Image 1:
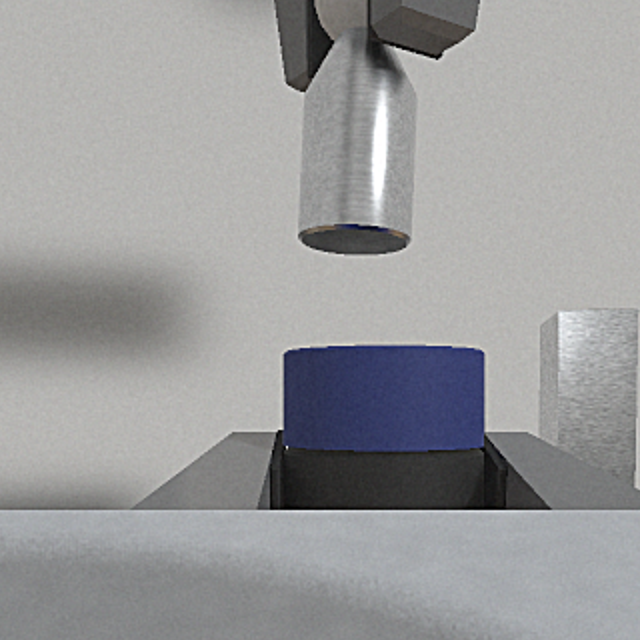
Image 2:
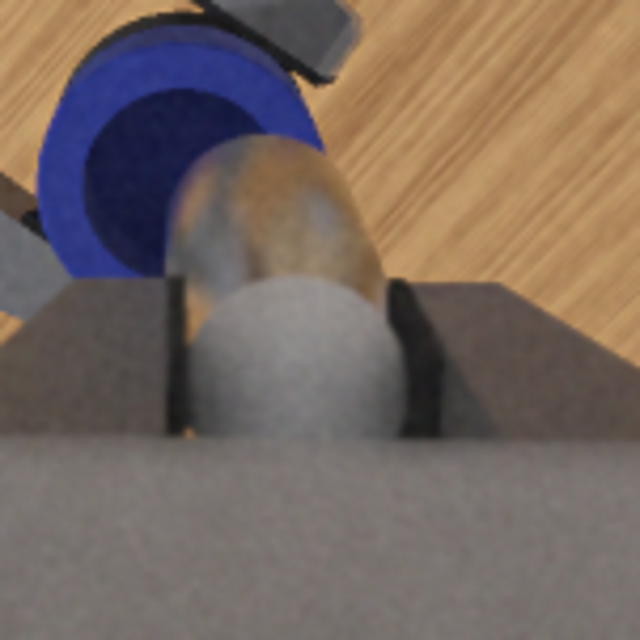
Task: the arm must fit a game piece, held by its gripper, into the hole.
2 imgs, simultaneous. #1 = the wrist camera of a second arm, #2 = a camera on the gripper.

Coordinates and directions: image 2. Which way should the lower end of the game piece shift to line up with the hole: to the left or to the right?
left
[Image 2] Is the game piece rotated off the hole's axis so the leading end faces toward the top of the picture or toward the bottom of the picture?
up
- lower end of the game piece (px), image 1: x=354, y=243
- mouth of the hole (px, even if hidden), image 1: x=383, y=351
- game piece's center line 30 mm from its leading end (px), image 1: x=364, y=16
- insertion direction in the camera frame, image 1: [0.00, 1.00, 0.05]
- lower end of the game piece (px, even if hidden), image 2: x=261, y=225
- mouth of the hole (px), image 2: x=182, y=187
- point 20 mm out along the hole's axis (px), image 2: x=183, y=245
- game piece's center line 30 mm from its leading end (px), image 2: x=290, y=371
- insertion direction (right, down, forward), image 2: [0.00, -0.26, 0.97]
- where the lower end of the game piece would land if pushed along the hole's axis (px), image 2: x=253, y=185
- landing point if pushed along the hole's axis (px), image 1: x=354, y=354
